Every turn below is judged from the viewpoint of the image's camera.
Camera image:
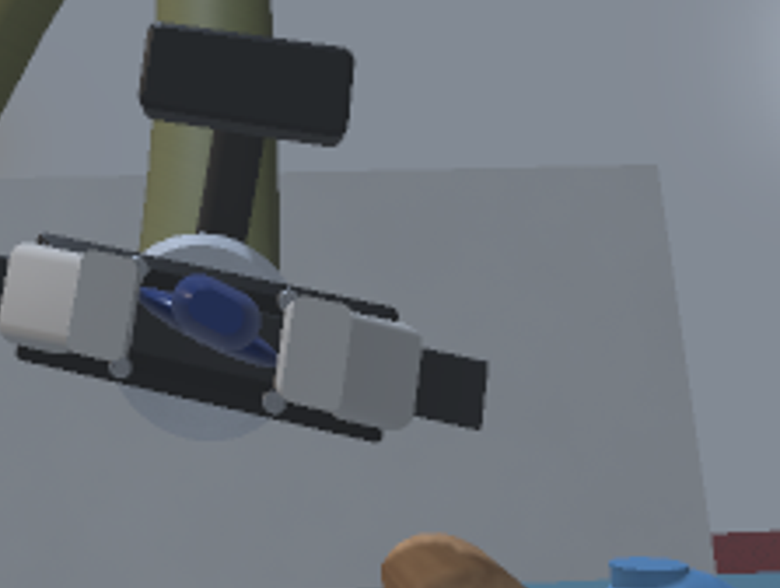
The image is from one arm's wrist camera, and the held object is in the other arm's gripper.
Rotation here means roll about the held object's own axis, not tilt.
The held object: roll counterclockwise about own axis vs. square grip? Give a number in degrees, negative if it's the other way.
-14
